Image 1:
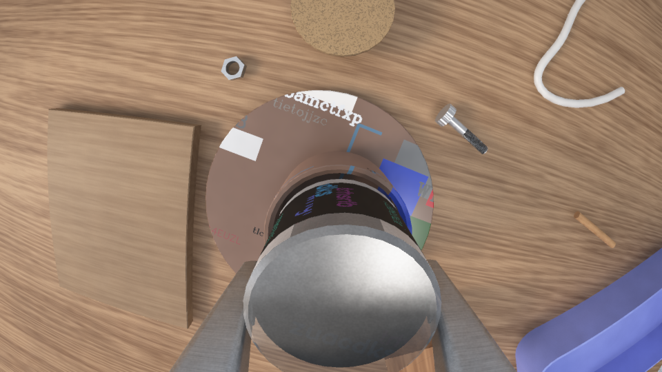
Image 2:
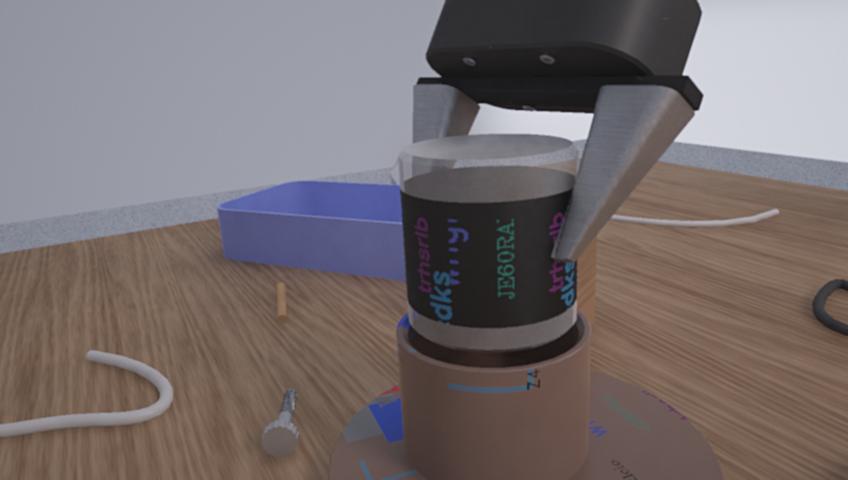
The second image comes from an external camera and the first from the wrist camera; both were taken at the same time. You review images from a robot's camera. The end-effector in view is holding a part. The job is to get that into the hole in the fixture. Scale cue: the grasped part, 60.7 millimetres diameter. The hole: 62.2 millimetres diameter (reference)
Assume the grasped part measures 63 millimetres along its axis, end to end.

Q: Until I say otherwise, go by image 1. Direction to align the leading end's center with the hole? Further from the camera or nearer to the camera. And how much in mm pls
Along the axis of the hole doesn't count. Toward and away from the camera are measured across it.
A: 0.6 mm nearer
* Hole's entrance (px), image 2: (491, 324)
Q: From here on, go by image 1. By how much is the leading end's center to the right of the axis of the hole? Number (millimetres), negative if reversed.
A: 0.5
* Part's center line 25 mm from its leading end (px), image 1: (340, 266)
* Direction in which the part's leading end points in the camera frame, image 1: [0.00, -0.23, 0.97]
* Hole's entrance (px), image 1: (338, 239)
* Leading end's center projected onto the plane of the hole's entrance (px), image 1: (339, 240)
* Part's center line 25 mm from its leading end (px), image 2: (489, 252)
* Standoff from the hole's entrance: 2.6 mm
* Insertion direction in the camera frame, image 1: [0.00, -0.23, 0.97]
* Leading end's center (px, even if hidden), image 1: (339, 242)
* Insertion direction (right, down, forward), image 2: [0.05, 0.96, 0.29]
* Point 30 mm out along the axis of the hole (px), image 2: (489, 246)
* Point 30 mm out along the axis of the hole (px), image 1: (339, 267)
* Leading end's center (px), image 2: (491, 317)
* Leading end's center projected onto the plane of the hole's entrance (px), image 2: (491, 323)
